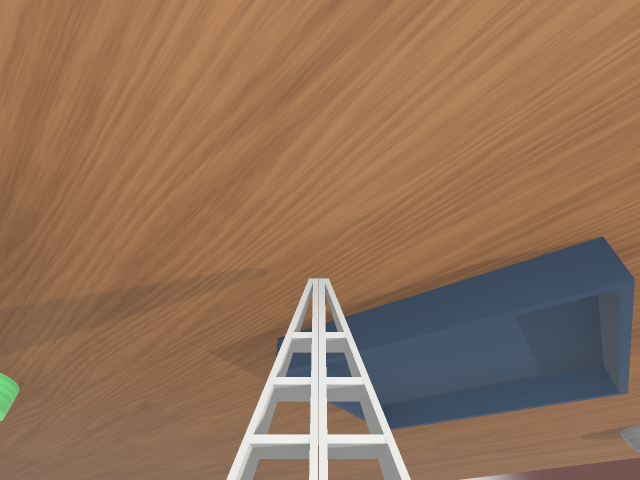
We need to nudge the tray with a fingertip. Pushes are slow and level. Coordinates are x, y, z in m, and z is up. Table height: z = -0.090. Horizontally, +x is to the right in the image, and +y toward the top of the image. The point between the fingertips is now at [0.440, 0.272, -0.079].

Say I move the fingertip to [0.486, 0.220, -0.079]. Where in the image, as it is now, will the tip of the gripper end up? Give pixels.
[419, 346]

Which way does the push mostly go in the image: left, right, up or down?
right

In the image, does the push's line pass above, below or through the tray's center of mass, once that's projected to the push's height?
Through it

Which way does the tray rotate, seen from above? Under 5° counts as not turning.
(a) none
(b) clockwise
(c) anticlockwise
a
